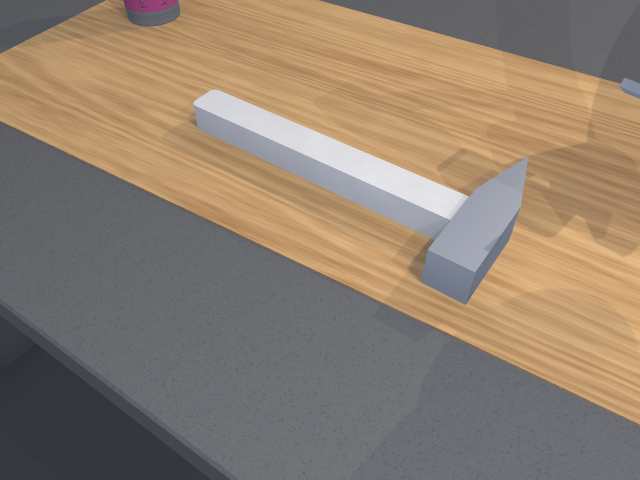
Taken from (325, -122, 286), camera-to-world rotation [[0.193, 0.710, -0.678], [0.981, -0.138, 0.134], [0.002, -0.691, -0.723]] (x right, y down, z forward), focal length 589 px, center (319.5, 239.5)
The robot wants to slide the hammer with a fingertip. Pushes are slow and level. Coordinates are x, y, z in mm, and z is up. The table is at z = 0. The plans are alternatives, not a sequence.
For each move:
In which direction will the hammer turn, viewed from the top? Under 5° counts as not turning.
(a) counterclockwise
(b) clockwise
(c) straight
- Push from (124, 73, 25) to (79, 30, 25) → c
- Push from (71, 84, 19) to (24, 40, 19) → a
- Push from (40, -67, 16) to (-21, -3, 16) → b
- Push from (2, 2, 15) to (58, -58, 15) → a
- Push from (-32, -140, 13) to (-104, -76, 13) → b
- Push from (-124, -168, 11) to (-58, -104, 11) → c
